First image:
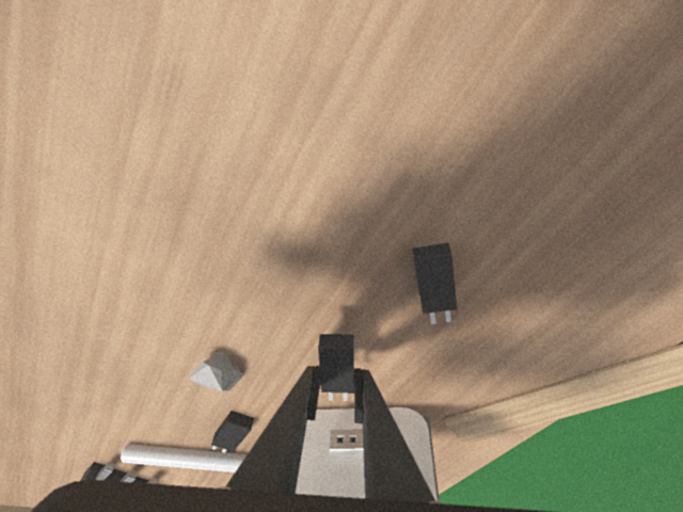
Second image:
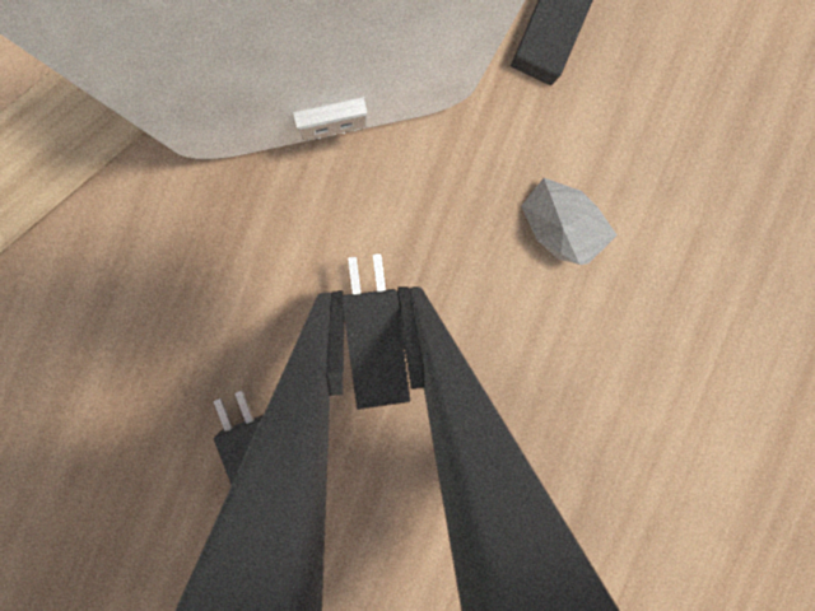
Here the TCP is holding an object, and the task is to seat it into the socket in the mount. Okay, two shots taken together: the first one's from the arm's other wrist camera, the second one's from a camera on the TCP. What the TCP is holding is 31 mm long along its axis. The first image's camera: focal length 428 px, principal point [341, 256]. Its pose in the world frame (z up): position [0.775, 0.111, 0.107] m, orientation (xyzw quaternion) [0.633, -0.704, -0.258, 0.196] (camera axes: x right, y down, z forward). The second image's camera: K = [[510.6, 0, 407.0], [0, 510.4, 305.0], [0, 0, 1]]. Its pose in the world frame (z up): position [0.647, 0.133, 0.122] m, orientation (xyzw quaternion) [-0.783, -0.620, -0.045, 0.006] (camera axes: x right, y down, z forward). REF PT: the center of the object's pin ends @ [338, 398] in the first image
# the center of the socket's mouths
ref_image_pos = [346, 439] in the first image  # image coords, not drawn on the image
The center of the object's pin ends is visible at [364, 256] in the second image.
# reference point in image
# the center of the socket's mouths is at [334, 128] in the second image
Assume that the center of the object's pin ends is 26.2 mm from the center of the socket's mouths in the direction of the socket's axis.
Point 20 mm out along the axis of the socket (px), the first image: [340, 410]
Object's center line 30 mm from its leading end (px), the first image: [336, 342]
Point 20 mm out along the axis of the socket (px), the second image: [357, 226]
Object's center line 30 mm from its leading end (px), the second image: [382, 399]
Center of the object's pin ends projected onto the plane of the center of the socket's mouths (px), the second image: [334, 129]
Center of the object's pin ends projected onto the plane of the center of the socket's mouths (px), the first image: [346, 437]
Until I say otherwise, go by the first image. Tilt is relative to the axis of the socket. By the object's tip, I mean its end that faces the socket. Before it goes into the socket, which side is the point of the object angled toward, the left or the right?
It's angled toward the left.
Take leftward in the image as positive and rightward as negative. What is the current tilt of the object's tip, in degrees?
6°
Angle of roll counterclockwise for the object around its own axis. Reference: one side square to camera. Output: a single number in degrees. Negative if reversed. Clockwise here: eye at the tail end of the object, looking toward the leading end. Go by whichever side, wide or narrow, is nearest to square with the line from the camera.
-5
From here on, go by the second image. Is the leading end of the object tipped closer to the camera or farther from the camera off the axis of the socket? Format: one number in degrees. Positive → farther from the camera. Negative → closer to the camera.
-1
